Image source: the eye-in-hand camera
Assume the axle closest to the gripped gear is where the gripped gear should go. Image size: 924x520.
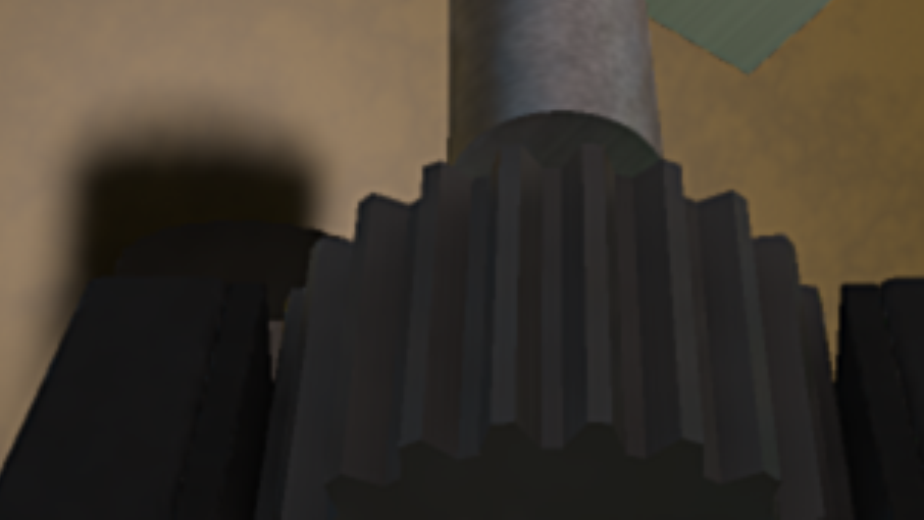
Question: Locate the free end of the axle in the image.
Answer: (557, 190)

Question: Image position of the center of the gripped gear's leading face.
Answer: (554, 351)

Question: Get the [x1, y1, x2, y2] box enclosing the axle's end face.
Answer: [447, 110, 666, 264]

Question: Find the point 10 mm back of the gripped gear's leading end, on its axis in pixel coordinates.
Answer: (554, 497)

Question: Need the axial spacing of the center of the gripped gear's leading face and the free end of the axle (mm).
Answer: 11.7 mm

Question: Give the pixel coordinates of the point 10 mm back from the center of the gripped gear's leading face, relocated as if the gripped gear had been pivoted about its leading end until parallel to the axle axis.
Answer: (562, 507)

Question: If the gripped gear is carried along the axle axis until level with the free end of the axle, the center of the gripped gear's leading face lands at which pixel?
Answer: (546, 194)

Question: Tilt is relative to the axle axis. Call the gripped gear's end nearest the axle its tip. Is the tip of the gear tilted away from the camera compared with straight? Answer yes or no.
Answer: yes

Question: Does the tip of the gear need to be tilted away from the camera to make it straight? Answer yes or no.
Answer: no

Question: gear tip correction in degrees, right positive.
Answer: -2
